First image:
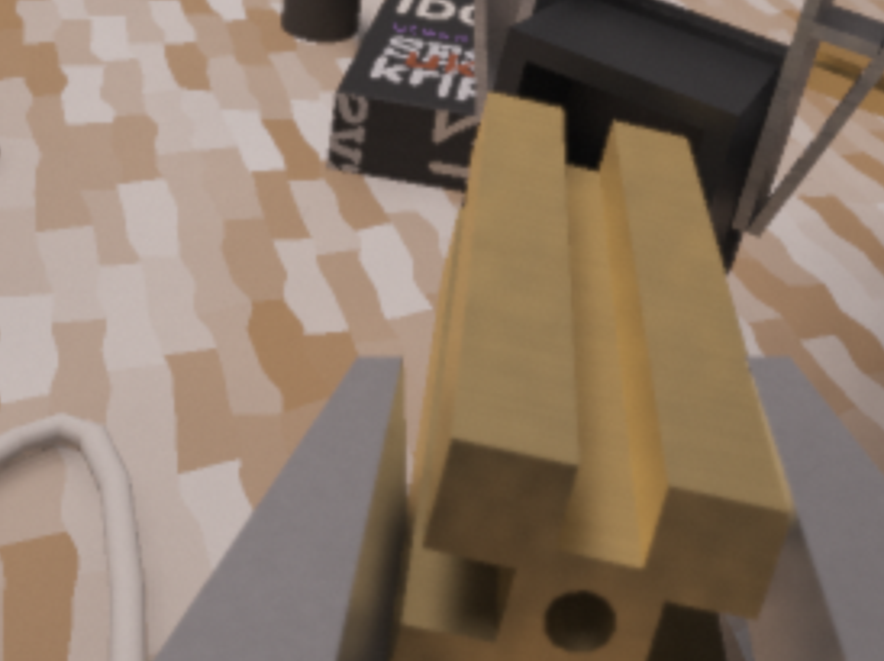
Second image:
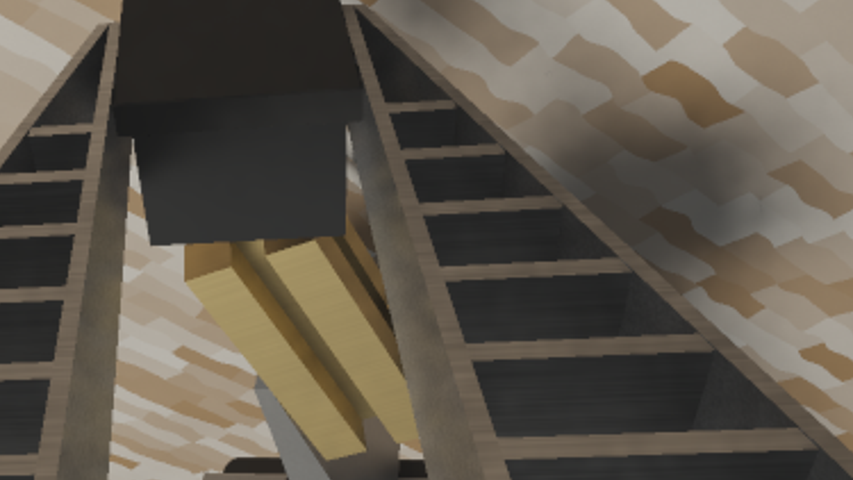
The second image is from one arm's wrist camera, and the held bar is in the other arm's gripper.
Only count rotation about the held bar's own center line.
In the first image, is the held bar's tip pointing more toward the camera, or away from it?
away
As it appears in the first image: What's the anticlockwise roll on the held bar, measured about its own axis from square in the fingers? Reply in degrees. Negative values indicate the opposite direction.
-14
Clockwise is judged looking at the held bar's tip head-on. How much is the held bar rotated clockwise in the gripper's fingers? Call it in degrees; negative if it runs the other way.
-14
